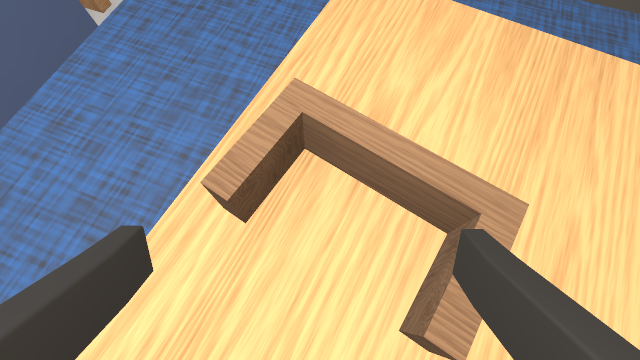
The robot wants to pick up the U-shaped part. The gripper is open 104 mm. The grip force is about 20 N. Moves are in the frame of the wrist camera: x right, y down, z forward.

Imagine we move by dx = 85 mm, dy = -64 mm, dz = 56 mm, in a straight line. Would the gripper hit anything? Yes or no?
Yes

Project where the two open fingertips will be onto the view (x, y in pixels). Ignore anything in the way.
(371, 103) and (569, 105)

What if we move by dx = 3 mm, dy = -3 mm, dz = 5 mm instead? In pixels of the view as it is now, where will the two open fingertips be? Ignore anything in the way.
(165, 237) and (459, 240)

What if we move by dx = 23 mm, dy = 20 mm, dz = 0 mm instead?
(216, 308) and (525, 311)
